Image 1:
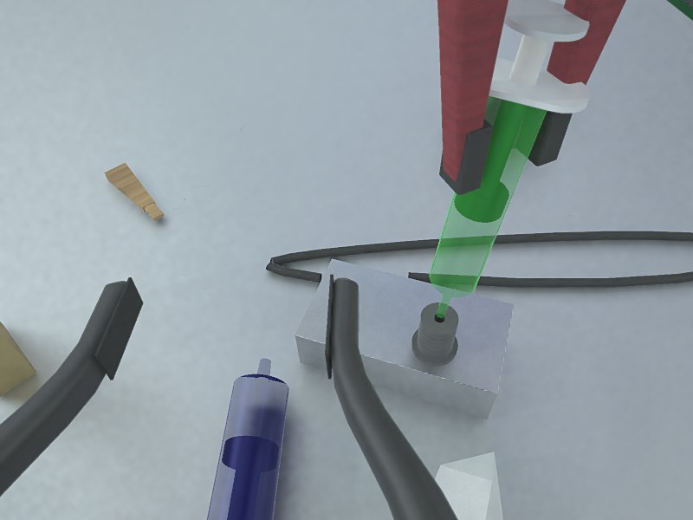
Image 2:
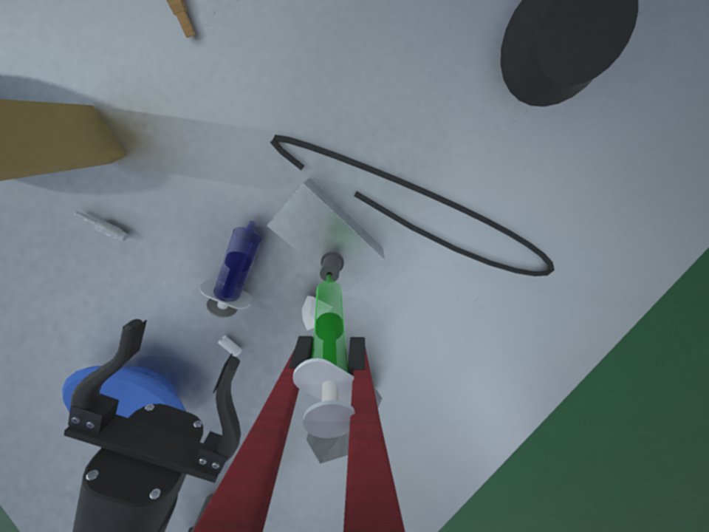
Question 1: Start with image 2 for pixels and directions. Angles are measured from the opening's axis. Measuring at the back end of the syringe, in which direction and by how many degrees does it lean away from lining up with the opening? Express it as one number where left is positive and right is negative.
-7.1°

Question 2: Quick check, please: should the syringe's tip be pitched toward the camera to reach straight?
Yes
